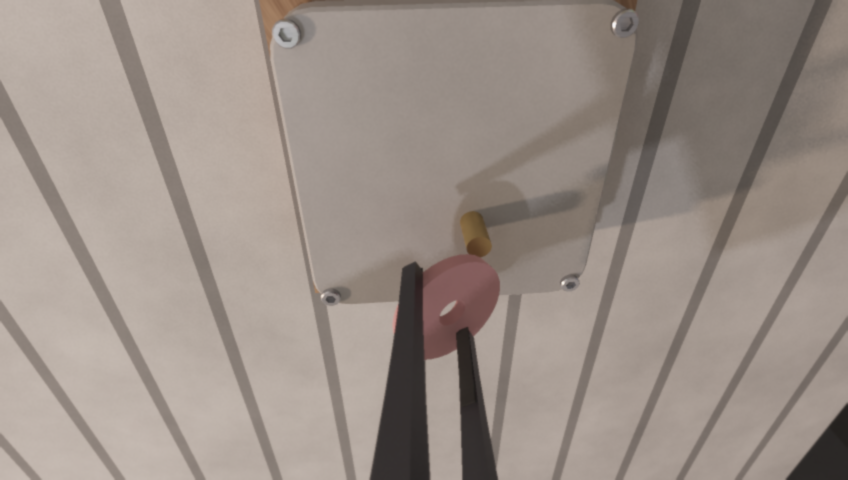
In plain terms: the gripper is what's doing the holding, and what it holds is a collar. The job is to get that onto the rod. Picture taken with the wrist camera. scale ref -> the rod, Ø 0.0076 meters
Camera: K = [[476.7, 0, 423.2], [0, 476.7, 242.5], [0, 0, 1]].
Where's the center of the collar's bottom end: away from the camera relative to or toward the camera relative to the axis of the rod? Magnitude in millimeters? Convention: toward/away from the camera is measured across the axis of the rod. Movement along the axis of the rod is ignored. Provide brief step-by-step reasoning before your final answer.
Leading end at (444, 303), rod at (479, 247)
Gap along the axis ≈ 10.3 mm
Pushed straight on, it lands at (440, 281)
Its miss has a component of 25.0 px away from the camera
Scale that way ≈ 2.57 px/mm
Offset = 25.0 / 2.57 = 9.7 mm
Final answer: 9.7 mm away
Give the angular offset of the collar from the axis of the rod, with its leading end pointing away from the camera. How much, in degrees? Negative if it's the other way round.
-8
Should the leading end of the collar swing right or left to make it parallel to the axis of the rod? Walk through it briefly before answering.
Leading end at (444, 303)
10 mm back along its center line: (463, 325)
If it were straight, that would be at (447, 328)
The difference has a component of 16.1 px right
At about 3.6 px/mm, that's 16.1 / 3.6 = 4.5 mm
Its back end leans asin(4.5 / 10) = 27° that way, so its leading end points left
Final answer: Right
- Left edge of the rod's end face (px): (466, 250)
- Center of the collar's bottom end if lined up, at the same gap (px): (485, 269)
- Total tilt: 28 degrees
